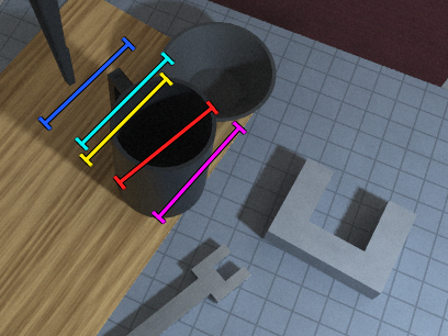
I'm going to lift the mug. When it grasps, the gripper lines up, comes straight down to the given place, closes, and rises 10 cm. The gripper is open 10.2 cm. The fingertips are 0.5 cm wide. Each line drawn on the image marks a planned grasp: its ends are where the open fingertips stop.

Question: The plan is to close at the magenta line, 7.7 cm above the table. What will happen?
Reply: A finger catches its edge, and pushes it aside.
